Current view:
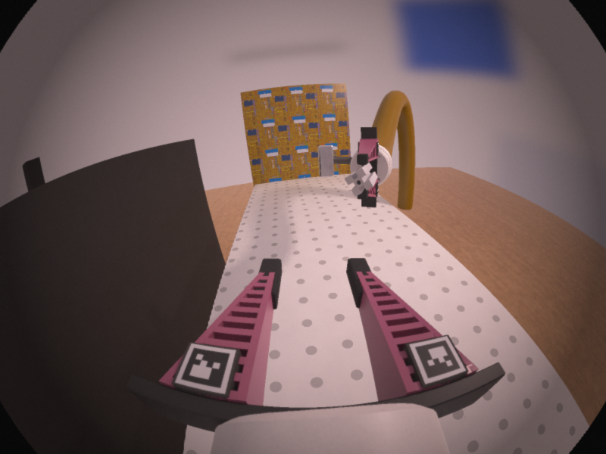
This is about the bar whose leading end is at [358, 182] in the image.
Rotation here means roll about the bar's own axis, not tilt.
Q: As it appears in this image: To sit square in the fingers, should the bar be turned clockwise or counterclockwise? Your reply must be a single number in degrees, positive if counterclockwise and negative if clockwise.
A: -32
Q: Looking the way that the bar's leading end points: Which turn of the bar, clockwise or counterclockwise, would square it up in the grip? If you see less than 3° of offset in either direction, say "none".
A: counterclockwise
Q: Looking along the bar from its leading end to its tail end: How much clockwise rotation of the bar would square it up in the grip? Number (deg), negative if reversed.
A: +32
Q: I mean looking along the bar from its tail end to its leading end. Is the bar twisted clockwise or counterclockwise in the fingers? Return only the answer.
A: clockwise
